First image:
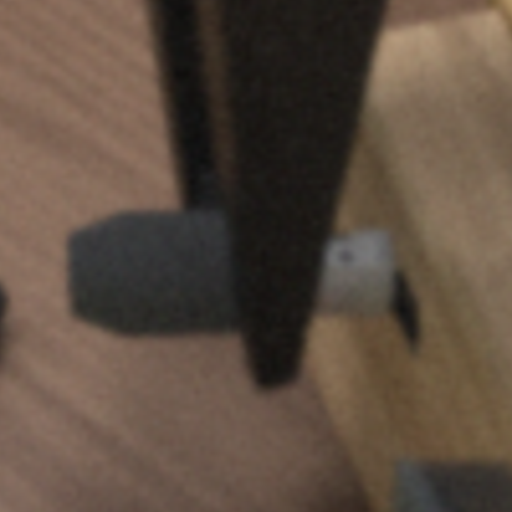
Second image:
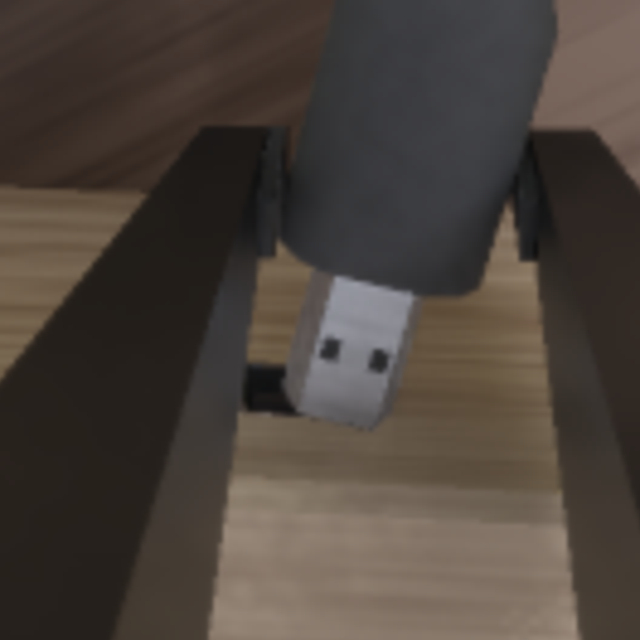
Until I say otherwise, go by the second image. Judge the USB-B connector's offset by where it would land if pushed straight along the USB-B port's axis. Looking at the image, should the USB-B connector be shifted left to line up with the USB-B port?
Yes
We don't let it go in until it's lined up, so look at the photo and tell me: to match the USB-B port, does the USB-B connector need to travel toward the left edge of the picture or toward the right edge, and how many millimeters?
Toward the left edge, 3.0 mm
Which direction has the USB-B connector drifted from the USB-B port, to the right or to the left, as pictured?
It has drifted to the right.
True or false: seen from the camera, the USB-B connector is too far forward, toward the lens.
True
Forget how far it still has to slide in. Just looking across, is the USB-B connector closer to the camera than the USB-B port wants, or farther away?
closer
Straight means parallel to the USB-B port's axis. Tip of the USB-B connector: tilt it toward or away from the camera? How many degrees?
Toward, 3.1°
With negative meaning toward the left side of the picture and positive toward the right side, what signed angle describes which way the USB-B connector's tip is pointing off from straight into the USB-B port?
-14.2°
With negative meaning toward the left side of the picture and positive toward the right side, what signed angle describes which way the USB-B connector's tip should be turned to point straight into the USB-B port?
+14.2°
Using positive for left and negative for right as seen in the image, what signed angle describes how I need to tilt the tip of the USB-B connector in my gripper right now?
-14.2°
